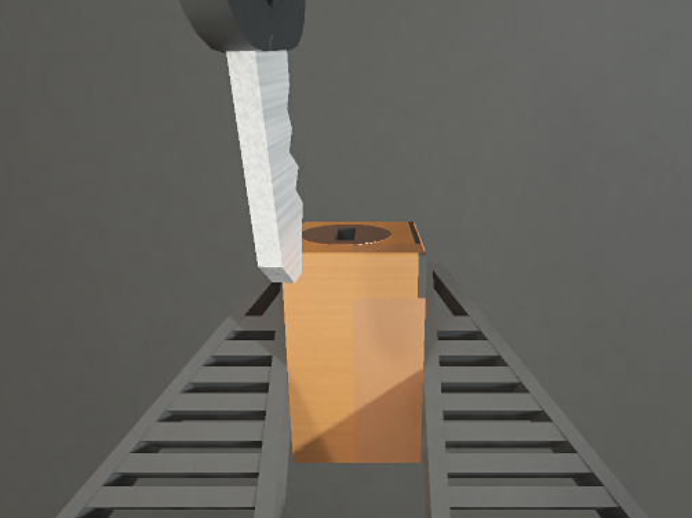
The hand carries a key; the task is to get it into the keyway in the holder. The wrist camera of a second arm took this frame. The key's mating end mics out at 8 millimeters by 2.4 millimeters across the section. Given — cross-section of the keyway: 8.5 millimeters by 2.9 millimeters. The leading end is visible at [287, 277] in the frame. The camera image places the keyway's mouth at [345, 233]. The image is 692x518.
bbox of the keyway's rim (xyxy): [333, 228, 356, 240]
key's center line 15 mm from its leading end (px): [269, 128]
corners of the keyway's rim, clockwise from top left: [337, 228], [356, 228], [354, 240], [333, 240]
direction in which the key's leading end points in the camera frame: [0.04, 0.91, 0.42]
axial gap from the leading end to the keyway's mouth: 1.0 mm
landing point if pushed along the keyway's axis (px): [287, 286]
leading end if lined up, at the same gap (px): [345, 227]
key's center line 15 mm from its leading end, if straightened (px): [278, 126]

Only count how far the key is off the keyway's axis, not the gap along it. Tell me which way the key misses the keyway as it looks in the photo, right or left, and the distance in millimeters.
Left, 7.3 millimeters

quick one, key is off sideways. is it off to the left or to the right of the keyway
to the left

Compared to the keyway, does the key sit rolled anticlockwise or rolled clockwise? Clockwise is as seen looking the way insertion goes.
clockwise

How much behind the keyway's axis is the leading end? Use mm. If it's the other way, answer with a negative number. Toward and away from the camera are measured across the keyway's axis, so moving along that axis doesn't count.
-24.0

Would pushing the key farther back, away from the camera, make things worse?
No

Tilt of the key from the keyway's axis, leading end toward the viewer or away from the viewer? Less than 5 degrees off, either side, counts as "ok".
away

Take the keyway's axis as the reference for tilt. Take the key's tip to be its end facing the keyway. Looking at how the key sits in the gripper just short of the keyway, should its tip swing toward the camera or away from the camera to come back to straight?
Its tip should swing 7° toward the camera.
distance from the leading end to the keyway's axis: 25.1 mm
